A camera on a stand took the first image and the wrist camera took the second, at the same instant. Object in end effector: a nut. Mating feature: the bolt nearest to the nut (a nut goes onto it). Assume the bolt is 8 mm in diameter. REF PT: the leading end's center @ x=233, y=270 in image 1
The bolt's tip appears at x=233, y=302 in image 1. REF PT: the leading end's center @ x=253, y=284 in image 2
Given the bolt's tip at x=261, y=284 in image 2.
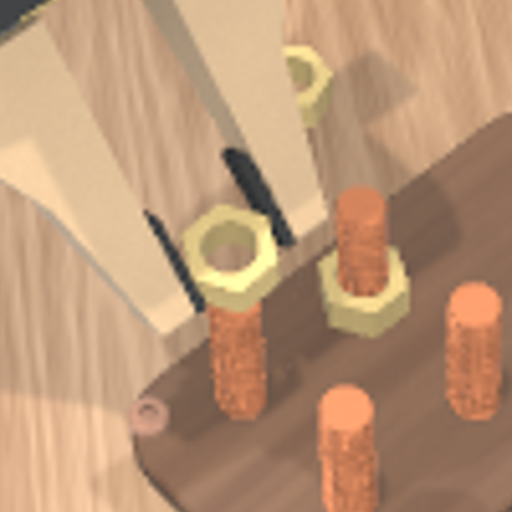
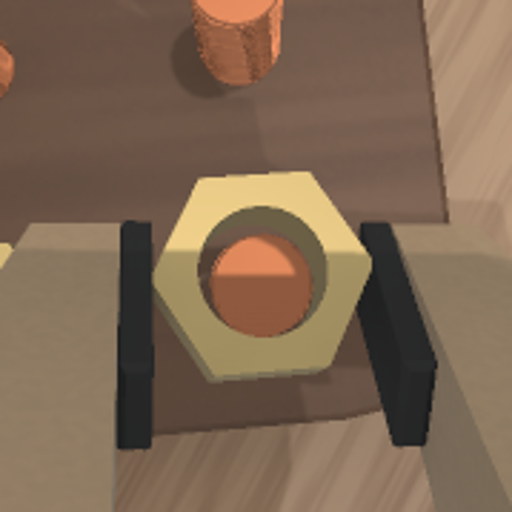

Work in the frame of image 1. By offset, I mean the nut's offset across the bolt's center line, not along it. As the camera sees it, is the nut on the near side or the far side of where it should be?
the far side
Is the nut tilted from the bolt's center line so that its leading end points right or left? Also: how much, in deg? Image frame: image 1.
Right, 2 deg
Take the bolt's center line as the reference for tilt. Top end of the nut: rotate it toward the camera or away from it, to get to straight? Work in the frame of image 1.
Away
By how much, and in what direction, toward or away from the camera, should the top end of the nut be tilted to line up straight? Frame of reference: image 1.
8° away from the camera
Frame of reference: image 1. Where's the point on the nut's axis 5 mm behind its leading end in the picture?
x=230, y=253
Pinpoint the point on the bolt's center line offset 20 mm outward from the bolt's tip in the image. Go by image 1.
x=226, y=219
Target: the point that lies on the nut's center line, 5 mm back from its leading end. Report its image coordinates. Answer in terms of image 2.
x=260, y=274
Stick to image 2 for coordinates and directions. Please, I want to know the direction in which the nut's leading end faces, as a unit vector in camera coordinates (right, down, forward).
[-0.08, 0.31, 0.95]
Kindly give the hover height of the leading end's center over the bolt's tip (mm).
7.2 mm
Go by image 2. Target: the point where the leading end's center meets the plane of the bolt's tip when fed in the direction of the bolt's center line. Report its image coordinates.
x=253, y=288
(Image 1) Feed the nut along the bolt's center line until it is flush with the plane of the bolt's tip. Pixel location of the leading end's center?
x=235, y=299
